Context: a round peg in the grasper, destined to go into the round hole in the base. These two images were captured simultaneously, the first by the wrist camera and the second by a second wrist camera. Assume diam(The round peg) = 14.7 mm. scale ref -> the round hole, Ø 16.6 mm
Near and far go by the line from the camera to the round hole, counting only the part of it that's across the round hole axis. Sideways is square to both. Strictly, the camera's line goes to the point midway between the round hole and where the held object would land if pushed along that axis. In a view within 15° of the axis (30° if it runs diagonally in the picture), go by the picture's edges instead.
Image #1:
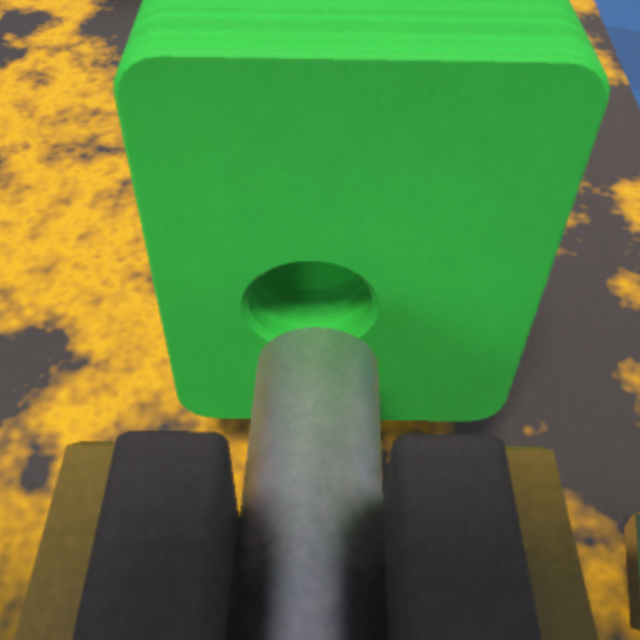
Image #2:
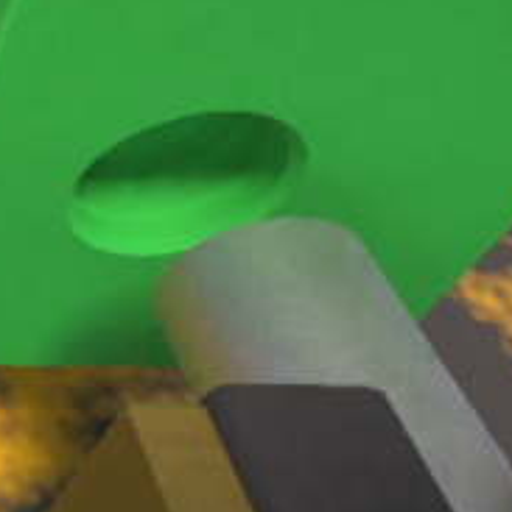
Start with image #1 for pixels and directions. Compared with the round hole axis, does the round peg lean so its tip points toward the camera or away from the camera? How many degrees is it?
away, 3°
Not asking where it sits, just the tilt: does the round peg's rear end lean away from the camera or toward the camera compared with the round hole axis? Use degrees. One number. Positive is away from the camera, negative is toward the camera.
-3
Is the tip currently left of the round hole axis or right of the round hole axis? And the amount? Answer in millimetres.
right, 1 mm
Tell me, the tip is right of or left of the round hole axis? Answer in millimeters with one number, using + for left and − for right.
-1
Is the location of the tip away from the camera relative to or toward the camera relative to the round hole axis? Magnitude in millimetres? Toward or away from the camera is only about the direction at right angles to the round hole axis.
toward, 1 mm
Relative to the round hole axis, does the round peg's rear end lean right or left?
left
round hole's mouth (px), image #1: (310, 308)
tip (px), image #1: (317, 367)
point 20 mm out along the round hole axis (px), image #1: (307, 444)
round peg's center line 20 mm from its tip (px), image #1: (311, 522)
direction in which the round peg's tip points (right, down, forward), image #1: [0.03, -0.66, 0.75]
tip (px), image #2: (255, 282)
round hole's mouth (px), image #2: (183, 187)
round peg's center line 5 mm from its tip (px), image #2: (286, 336)
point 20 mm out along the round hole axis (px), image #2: (299, 406)
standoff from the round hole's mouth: 10 mm
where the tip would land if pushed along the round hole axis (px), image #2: (200, 181)
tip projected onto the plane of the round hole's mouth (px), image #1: (318, 304)
